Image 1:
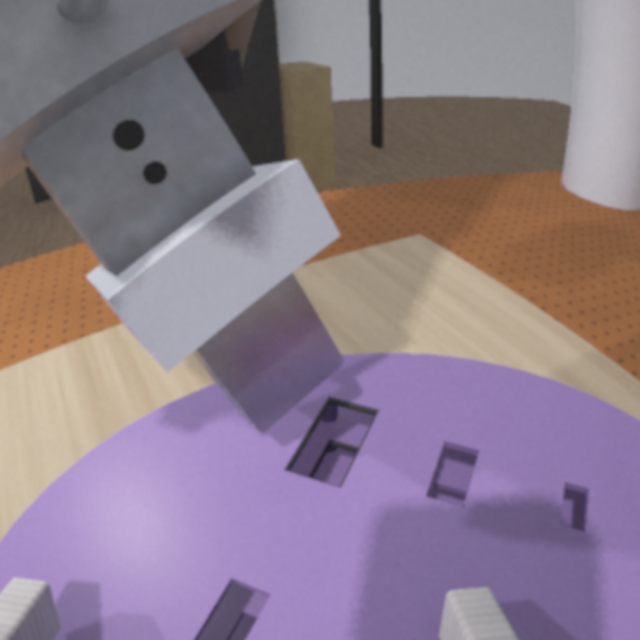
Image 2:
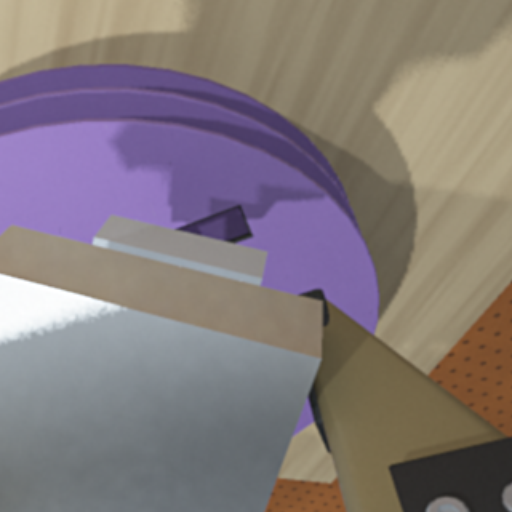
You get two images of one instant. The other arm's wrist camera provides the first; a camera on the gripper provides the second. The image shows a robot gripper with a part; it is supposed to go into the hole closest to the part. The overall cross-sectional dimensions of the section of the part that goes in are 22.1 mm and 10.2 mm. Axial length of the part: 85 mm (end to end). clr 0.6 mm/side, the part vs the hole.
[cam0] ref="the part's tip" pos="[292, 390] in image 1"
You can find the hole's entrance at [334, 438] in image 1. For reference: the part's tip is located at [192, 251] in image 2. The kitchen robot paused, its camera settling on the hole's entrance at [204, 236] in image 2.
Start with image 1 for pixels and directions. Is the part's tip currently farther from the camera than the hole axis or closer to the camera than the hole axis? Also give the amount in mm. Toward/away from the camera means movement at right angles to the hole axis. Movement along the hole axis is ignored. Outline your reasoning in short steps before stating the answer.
Image 1: tip at [292, 390], hole at [334, 438]
Image 2: tip at [192, 251], hole at [204, 236]
Let g be the gap along the axis, d the offset away from image 1's camera, and s the offset to the right in image 1
s ≈ -8.2 mm
In image 1 it looks 9.9 mm out along the axis: 0.69 g + 0.72 d + 0.04 s = 9.9
In image 2 it looks 3.2 mm out along the axis: 0.66 g - 0.45 d + 0.6 s = 3.2
Solving: g = 13.3 mm, d = 1.5 mm
Answer: 1.5 mm farther
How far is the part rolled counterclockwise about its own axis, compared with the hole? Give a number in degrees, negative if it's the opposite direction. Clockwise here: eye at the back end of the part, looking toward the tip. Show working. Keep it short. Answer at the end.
Across its tip, its midline runs from [253, 423] to [330, 357]
Matched to the hole, that would run from [271, 428] to [311, 355]
So it's rolled about 32° clockwise
Answer: -32
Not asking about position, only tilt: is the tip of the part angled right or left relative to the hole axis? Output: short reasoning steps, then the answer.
Tip at [292, 390]
50 mm back along its center line: [148, 179]
If it were straight, that would be at [272, 143]
The difference has a component of 131.3 px left
At about 6.24 px/mm, that's 131.3 / 6.24 = 21.0 mm
Its back end leans asin(21.0 / 50) = 25° that way, so its tip points right
Answer: right
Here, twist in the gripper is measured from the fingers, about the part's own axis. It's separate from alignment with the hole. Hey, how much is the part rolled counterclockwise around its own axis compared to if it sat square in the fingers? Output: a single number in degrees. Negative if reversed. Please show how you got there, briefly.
Across its tip, its midline runs from [253, 423] to [330, 357]
Square in the fingers, that would run from [272, 428] to [310, 355]
So it's rolled about 33° clockwise
Answer: -33
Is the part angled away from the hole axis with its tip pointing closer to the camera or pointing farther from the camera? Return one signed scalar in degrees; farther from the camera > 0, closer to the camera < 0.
-4
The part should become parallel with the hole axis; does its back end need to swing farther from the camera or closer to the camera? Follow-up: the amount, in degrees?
4° closer
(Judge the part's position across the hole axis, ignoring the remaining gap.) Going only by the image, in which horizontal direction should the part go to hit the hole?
Rightward
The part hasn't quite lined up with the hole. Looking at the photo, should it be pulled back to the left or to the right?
It should be pulled back to the right.
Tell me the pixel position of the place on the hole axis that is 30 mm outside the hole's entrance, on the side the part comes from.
[332, 324]
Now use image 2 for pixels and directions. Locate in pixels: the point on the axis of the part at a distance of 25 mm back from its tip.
[175, 291]
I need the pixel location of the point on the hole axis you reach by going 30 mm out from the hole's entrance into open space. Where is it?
[218, 313]
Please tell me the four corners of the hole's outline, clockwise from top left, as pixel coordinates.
[158, 237], [238, 206], [250, 236], [173, 264]
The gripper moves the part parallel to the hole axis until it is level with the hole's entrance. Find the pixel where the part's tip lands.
[187, 219]
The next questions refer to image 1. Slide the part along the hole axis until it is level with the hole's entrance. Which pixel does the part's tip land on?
[296, 435]
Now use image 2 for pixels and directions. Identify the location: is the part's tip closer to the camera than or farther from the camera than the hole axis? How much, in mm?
7.4 mm closer
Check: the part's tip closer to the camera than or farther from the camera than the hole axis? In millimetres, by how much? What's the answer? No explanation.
7.4 mm closer
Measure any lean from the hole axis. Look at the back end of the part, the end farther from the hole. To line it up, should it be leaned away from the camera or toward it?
Away
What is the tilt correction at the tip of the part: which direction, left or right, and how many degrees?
Left, 12°
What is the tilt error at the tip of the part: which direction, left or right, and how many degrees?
Right, 12°
